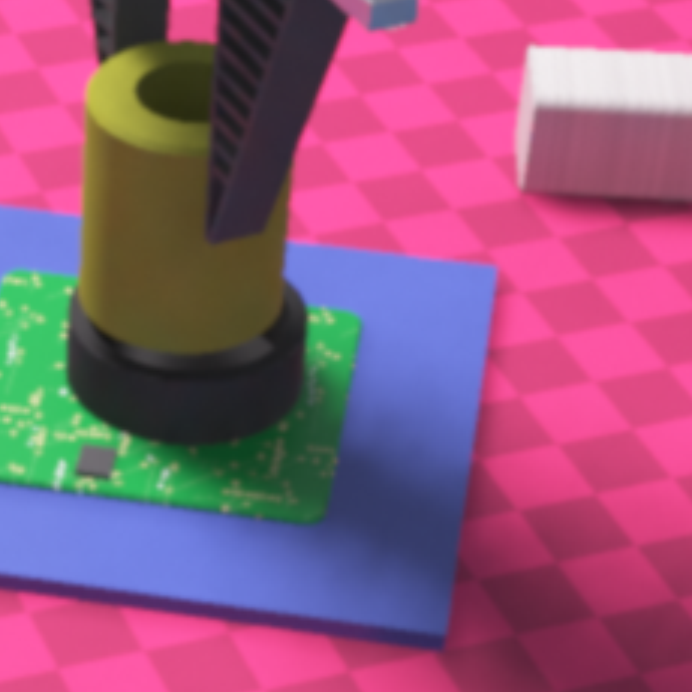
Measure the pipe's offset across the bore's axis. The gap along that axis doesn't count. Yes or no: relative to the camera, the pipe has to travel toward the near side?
No

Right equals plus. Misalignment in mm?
-2 mm

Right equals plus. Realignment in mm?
2 mm

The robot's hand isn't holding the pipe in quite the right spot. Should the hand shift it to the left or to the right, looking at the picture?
It should shift it to the right.
